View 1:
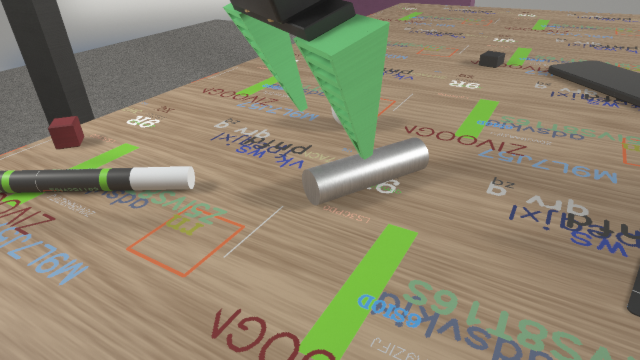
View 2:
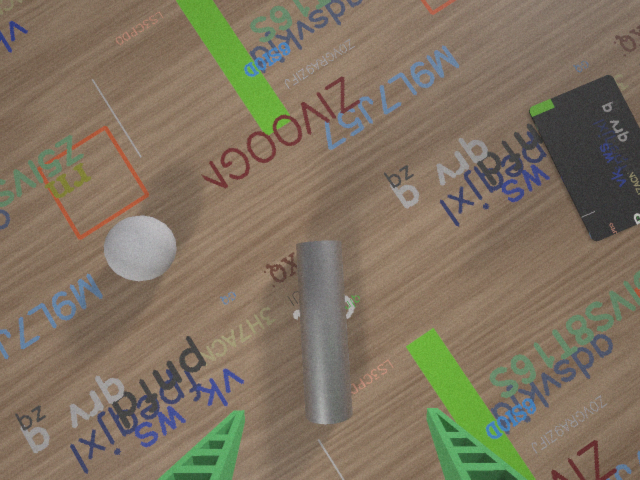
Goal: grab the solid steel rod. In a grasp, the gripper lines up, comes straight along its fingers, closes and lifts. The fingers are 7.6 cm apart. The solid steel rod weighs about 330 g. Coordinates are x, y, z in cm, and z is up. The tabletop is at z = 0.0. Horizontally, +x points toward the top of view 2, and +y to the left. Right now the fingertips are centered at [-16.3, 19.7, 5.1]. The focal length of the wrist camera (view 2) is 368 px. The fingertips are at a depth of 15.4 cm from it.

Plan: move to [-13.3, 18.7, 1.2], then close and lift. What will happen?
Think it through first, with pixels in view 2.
Open fingertips: [280, 329] and [424, 327]
Their height above the table: 1.2 cm
Way in: clear.
The fingers overlap it by 1.4 cm from their tips.
Width at the pads: 2.3 cm
Once gripped, the pads press on it head-on.
Weight: about 330 g
Center of mass: [323, 326]
The pads can hold that.
Answer: It's held firmly, and lifts cleanly.
